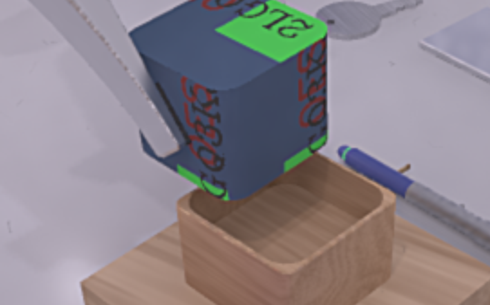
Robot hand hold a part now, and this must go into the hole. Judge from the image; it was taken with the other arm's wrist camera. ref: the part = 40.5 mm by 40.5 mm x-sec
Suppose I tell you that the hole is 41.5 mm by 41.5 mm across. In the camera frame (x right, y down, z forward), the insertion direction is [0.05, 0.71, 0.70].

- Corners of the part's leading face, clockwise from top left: [132, 145], [236, 84], [337, 137], [232, 207]
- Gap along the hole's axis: 7.6 mm
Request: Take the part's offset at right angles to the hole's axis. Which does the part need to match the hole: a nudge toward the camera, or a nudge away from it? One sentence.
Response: It needs a nudge toward the camera.
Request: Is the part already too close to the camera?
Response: No
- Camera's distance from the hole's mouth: 28.3 cm
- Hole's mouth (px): [285, 199]
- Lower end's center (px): [234, 141]
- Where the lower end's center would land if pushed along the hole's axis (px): [236, 163]
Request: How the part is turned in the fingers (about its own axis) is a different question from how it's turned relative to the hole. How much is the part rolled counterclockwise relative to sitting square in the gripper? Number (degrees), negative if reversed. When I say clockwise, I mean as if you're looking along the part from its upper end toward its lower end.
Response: 0.0
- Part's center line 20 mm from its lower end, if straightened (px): [230, 79]
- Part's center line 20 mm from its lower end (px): [229, 79]
